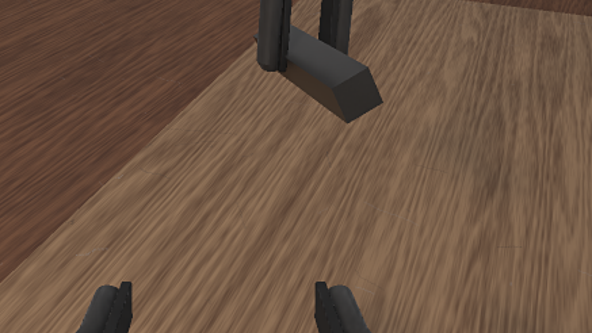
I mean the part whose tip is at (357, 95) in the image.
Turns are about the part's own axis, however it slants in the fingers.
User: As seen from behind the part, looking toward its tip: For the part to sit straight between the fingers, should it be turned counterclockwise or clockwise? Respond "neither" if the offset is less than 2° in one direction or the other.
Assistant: Counterclockwise
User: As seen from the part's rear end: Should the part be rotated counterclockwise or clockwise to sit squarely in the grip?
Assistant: Counterclockwise
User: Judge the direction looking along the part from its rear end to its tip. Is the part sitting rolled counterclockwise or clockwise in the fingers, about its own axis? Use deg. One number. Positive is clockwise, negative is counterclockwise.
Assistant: 30
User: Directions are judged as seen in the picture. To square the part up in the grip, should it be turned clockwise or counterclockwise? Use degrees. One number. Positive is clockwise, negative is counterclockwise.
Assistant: 30
